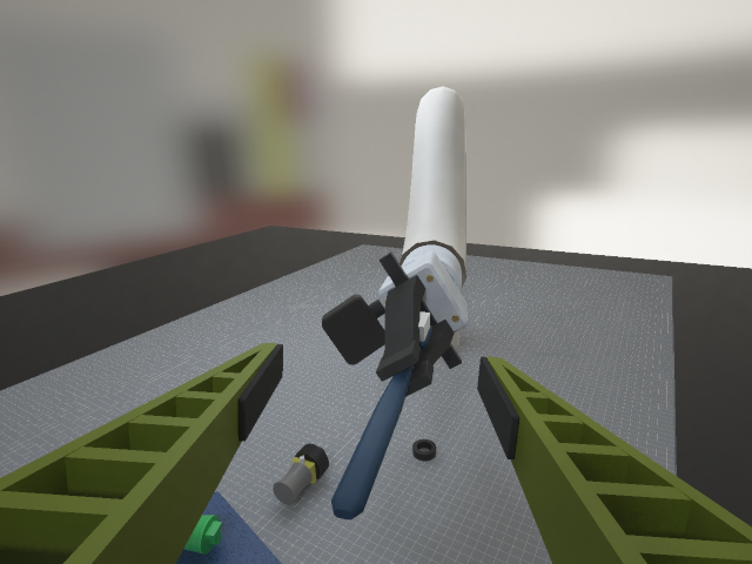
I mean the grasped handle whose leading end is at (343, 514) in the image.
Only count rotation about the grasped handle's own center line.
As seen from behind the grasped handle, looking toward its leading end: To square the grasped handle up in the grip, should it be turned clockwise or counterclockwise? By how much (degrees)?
32 degrees clockwise
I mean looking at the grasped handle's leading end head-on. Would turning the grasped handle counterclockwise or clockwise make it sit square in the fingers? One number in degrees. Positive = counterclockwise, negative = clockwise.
32
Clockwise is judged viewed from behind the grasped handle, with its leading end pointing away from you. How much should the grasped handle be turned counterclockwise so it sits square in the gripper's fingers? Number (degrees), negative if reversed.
-32
